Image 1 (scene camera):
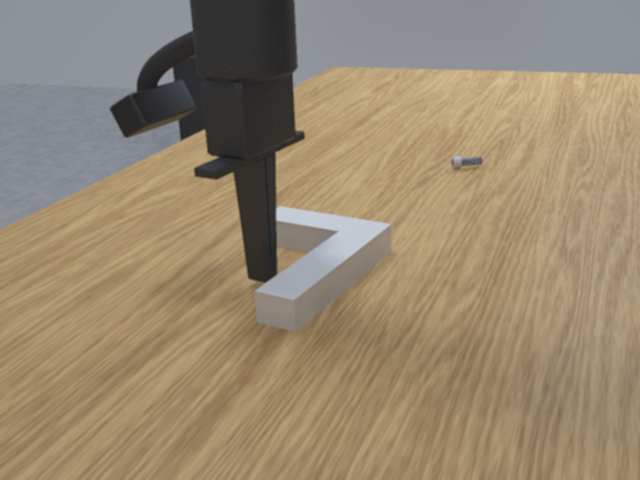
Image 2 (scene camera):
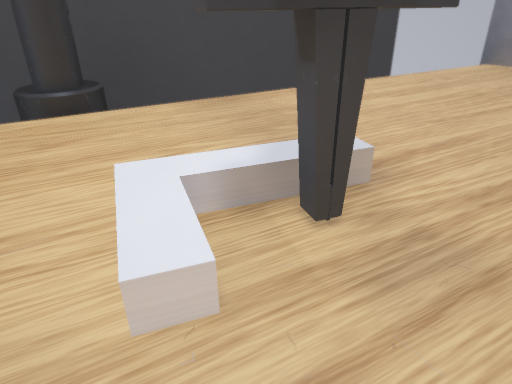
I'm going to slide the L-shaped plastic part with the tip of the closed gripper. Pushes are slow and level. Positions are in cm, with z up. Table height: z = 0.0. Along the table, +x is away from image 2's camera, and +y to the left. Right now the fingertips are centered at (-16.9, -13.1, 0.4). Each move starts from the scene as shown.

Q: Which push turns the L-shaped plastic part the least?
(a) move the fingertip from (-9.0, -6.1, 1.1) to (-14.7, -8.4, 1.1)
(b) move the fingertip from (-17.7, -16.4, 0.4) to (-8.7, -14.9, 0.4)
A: (a)
